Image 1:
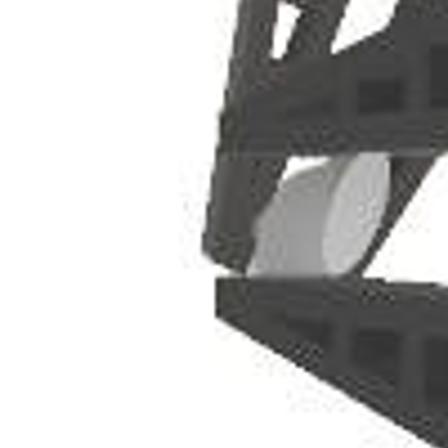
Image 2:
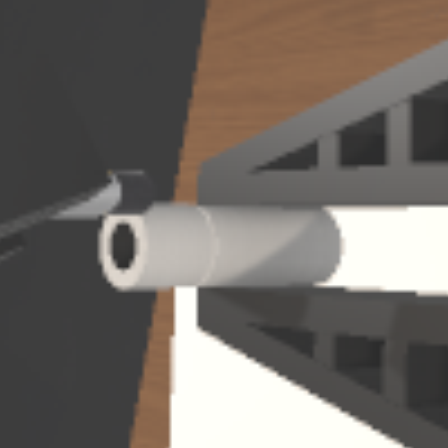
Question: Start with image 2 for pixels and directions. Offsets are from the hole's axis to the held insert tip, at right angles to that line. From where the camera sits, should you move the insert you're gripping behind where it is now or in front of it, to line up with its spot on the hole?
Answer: Behind
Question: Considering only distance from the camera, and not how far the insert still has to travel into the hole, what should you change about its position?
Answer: Move it farther from the camera
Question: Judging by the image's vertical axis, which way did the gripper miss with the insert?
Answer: Up
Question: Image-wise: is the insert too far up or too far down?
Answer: Too far up
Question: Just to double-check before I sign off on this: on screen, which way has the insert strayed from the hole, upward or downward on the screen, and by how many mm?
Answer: Upward, 5.2 mm
